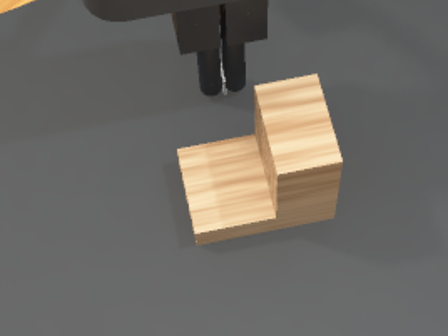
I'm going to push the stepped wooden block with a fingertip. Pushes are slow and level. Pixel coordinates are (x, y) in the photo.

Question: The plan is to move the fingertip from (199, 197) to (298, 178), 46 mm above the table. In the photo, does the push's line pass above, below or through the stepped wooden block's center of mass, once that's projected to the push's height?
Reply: Below it

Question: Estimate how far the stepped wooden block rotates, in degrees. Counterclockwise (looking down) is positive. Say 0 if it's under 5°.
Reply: 37
